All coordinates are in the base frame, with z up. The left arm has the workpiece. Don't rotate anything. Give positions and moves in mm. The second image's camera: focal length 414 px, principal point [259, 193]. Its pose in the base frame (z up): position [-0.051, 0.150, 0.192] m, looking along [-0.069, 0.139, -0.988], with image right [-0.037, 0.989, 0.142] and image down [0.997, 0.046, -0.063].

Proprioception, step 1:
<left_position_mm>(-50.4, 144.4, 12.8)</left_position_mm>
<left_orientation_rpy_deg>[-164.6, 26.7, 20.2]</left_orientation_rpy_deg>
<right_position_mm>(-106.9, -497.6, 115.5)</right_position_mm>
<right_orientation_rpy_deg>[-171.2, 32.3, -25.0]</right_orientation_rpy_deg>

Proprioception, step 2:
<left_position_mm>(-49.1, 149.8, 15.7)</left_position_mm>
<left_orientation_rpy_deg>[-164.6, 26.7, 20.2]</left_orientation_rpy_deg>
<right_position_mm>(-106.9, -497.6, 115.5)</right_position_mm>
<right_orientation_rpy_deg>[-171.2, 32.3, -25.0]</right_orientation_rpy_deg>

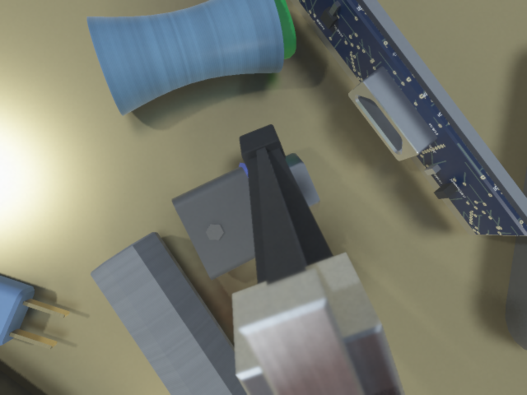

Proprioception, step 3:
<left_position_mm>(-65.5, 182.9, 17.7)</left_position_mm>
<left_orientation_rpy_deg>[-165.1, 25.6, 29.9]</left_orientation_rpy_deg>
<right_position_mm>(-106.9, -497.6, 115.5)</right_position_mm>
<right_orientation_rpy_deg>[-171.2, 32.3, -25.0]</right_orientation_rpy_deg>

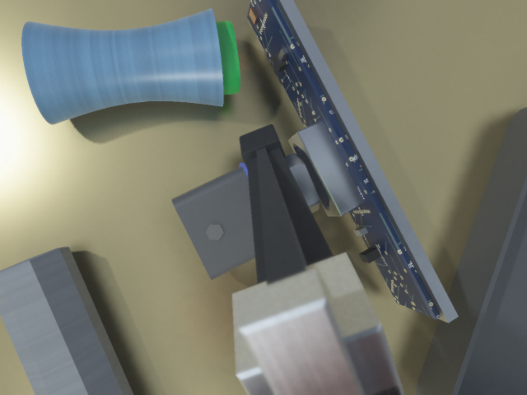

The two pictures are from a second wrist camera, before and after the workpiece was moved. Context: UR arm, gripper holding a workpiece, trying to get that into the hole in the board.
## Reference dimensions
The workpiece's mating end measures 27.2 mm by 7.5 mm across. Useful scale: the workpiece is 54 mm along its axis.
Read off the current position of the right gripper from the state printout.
(-106.9, -497.6, 115.5)

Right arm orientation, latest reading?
[-171.2, 32.3, -25.0]
